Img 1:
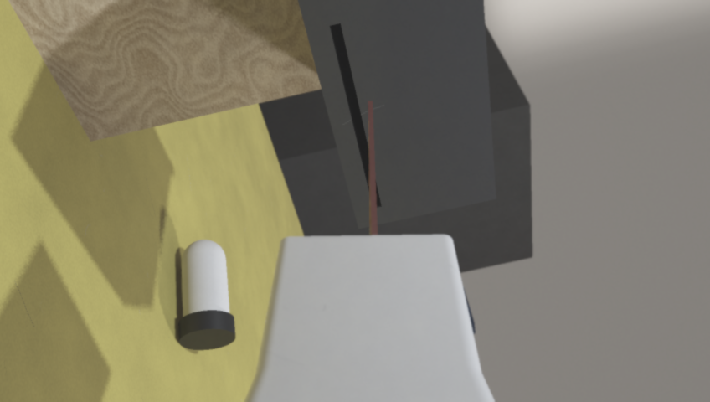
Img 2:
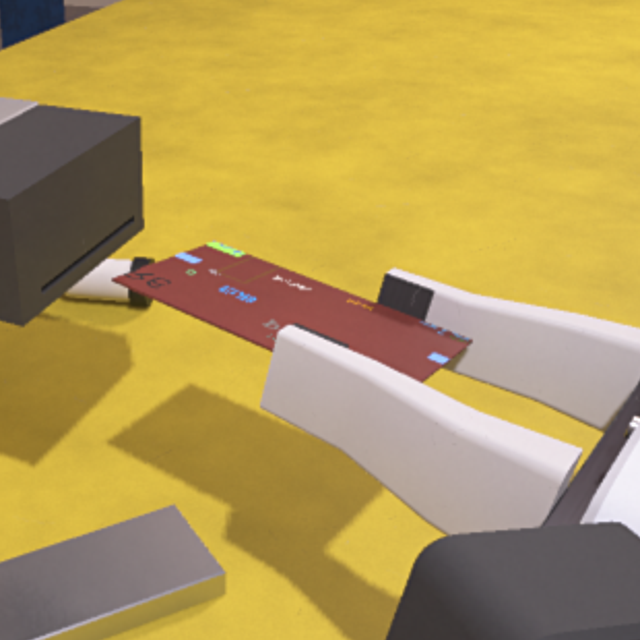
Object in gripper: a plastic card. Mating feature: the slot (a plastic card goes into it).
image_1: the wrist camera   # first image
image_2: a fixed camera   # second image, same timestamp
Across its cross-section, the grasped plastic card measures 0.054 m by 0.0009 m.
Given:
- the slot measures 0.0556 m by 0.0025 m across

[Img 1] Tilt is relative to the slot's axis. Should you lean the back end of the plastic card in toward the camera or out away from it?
away
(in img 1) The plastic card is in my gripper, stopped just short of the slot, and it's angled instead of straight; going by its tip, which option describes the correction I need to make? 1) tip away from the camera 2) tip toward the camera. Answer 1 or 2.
2
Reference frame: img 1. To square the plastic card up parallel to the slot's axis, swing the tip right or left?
left
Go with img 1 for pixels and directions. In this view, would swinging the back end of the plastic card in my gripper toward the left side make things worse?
Yes
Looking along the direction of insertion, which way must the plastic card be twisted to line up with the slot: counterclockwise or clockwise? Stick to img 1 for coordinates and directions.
counterclockwise
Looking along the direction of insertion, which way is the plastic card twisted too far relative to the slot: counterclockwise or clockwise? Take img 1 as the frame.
clockwise
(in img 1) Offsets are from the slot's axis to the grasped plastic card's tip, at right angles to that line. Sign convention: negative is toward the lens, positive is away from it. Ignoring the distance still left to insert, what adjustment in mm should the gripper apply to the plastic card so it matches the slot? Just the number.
-7.0
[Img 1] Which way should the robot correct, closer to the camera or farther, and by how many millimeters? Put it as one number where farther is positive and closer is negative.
-7.0 mm
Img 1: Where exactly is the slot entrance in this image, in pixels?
(358, 126)
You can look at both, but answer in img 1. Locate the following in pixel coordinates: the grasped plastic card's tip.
(371, 209)
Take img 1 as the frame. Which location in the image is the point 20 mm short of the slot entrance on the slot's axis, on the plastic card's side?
(369, 179)
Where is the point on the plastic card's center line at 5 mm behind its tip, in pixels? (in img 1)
(371, 222)
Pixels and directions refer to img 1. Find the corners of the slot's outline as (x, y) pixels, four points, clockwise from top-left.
(329, 25), (340, 23), (381, 206), (372, 208)
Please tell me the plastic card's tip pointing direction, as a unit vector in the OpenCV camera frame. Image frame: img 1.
[0.00, -0.56, 0.83]
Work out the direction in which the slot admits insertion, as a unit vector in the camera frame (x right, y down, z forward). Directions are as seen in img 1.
[-0.11, -0.67, 0.74]
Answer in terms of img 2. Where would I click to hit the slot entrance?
(91, 252)
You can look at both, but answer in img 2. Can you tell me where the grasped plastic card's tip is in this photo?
(165, 259)
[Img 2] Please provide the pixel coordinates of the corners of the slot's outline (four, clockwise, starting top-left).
(41, 287), (134, 215), (134, 221), (42, 294)
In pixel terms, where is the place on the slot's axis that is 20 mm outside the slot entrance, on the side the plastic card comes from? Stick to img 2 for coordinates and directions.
(148, 264)
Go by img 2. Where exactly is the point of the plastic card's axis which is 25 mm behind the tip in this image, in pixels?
(235, 287)
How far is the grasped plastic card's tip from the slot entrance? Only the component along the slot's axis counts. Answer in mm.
22.3 mm
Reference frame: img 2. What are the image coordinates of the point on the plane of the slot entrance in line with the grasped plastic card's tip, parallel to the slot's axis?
(102, 246)
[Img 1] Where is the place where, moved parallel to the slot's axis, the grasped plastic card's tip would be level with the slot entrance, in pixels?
(359, 149)
